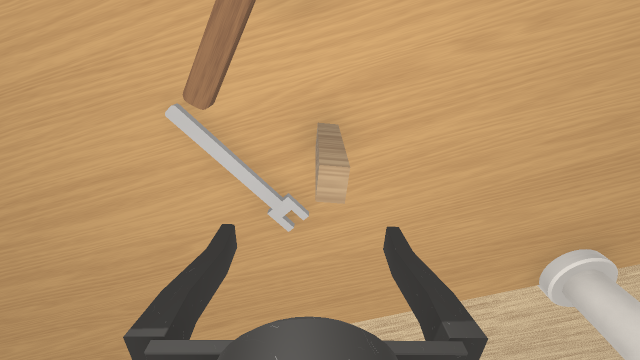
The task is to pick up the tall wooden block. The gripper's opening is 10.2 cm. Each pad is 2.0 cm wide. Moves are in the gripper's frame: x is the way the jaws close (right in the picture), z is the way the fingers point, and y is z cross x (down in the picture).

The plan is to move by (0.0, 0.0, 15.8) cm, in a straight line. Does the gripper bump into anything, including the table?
Yes.

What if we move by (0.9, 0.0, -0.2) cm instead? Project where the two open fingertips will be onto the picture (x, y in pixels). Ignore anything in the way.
(249, 237) and (398, 240)

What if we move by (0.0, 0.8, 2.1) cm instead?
(243, 227) and (377, 229)

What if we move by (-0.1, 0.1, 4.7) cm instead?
(249, 202) and (371, 204)

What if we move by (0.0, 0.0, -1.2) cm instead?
(231, 247) and (388, 249)
